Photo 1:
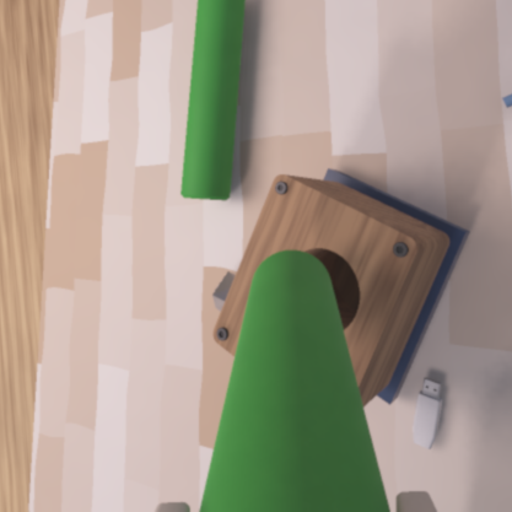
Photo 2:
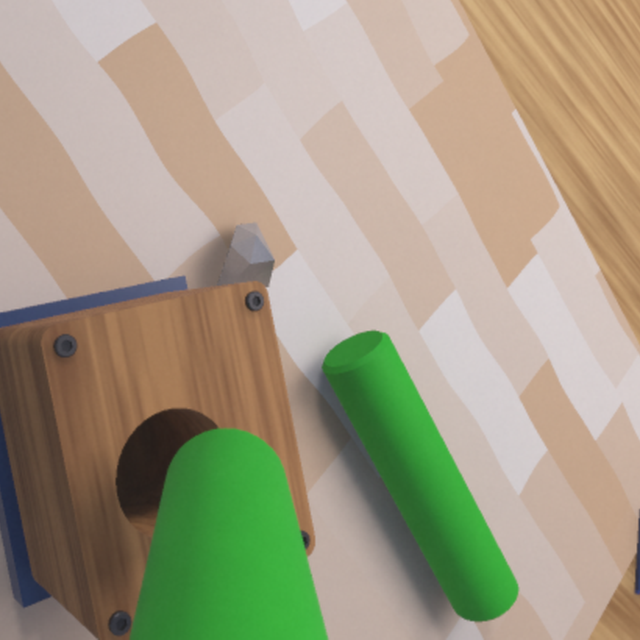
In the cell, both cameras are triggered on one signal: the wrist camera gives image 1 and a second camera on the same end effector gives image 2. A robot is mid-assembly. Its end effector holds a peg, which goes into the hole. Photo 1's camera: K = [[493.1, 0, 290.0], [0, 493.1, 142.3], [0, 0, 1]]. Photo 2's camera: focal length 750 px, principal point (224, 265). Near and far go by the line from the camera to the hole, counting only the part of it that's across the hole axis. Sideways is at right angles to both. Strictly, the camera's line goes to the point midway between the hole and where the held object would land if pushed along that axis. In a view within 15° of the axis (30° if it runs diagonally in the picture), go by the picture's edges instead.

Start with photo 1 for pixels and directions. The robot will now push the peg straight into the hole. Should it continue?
No. Tilt the peg's rear end 19 degrees up in the image and 25 degrees away from the camera, pivoting on its leading end. Shift the peg 4.3 mm down in the image and 2.1 mm towards the camera. Then guide it straight in.
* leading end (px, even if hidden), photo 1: (291, 287)
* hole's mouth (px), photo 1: (320, 291)
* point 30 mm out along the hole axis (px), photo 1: (281, 303)
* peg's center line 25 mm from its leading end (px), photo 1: (291, 314)
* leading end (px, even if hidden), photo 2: (226, 485)
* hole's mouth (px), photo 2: (176, 473)
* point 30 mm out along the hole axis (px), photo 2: (236, 493)
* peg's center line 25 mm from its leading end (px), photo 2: (226, 526)
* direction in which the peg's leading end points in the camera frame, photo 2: [0.00, -0.05, 1.00]
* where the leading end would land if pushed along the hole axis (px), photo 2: (192, 474)
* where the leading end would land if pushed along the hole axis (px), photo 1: (312, 281)

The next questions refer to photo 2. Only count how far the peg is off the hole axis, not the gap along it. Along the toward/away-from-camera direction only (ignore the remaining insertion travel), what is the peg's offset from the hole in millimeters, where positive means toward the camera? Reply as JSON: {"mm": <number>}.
{"mm": -4.6}

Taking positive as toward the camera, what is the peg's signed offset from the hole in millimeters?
-4.6 mm
